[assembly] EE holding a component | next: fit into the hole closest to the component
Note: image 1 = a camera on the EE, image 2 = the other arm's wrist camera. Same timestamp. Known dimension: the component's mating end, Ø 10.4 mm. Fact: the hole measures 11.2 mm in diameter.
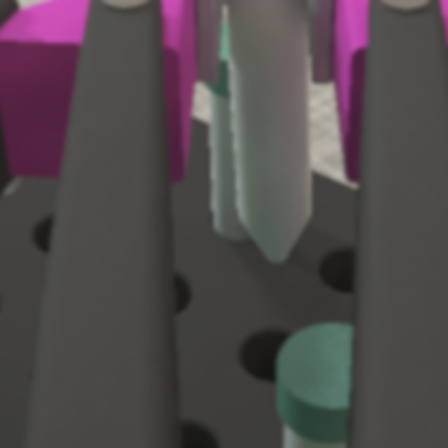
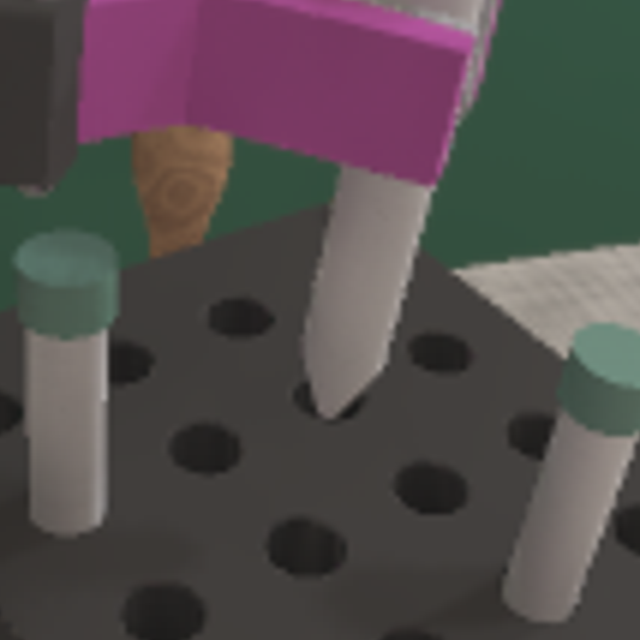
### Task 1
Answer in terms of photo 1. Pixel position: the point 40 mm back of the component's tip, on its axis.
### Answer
(267, 31)
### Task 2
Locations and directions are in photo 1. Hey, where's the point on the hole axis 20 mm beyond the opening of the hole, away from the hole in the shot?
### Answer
(275, 278)
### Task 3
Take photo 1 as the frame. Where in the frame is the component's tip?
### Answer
(276, 257)
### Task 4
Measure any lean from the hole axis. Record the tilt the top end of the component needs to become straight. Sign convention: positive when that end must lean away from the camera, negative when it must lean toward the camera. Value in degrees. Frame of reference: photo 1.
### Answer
-3.8°
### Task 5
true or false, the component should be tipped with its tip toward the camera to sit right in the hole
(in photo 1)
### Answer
false
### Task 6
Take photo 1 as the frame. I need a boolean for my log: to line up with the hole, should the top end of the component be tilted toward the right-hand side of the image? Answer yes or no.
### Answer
yes
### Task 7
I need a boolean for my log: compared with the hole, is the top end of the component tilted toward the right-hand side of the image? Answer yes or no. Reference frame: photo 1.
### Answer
no
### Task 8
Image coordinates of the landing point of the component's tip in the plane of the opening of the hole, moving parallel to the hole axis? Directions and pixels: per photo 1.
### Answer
(275, 354)
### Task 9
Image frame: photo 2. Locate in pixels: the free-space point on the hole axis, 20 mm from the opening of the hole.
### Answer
(322, 438)
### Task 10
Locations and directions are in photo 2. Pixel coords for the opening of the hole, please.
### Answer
(303, 545)
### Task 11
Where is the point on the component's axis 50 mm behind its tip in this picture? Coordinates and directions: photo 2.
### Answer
(416, 59)
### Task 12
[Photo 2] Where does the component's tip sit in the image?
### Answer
(327, 411)
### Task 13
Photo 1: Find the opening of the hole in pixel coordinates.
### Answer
(274, 354)
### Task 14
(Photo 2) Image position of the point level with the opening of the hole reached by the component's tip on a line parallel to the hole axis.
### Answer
(303, 546)
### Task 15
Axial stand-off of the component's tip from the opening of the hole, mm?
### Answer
24.9 mm
